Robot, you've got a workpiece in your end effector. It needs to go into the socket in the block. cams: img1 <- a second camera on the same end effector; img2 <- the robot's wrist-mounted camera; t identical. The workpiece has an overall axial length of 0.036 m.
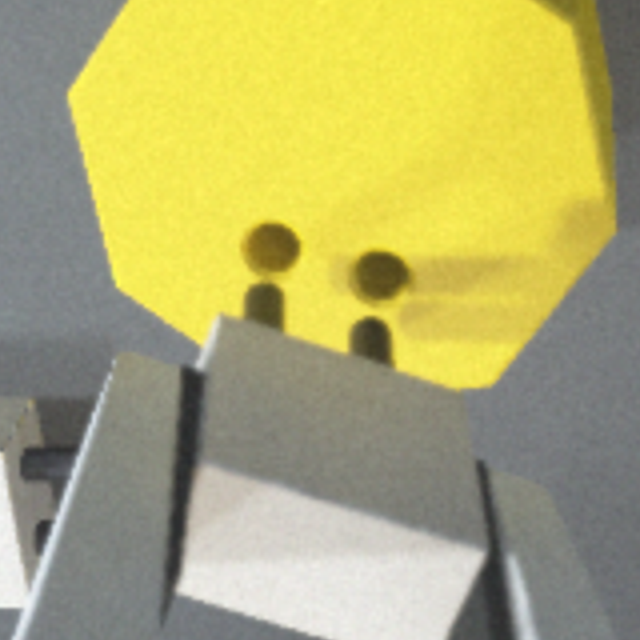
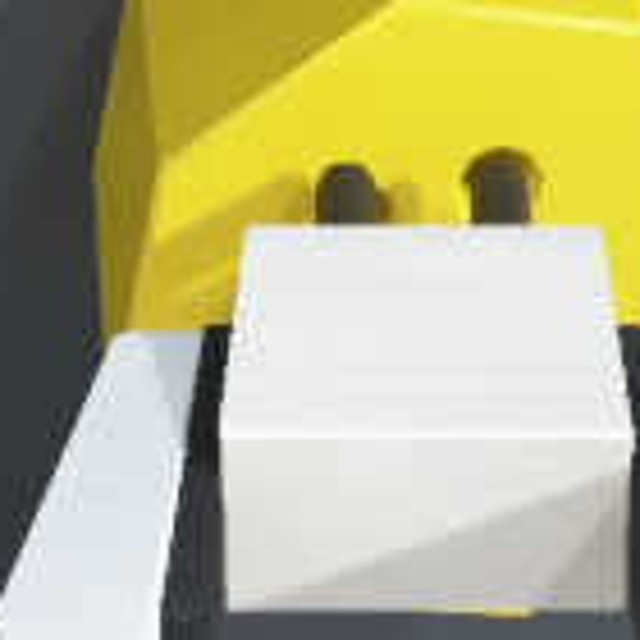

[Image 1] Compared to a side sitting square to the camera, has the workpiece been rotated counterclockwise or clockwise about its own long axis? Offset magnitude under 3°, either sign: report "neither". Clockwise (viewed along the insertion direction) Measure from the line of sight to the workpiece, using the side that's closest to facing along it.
clockwise
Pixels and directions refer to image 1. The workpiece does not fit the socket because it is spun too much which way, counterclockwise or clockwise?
clockwise
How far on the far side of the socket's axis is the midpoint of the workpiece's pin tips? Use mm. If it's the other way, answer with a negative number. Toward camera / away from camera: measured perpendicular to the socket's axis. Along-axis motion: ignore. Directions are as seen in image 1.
+4
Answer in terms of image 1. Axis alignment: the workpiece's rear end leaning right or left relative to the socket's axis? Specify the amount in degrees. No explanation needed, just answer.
11° right
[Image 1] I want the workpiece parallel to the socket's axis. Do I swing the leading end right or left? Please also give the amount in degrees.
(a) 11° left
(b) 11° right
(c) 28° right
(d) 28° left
b
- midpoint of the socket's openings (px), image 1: [327, 264]
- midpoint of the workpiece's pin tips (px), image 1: [317, 318]
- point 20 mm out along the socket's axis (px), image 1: [291, 367]
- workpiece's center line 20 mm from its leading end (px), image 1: [318, 440]
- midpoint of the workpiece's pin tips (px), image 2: [422, 188]
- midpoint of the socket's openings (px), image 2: [427, 206]
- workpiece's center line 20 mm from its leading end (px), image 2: [423, 352]
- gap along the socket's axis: 4 mm
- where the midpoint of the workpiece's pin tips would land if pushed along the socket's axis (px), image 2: [413, 162]
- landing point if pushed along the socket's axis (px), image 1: [323, 299]
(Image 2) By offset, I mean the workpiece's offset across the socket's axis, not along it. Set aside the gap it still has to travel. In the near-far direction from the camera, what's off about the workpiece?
It's too near the camera.
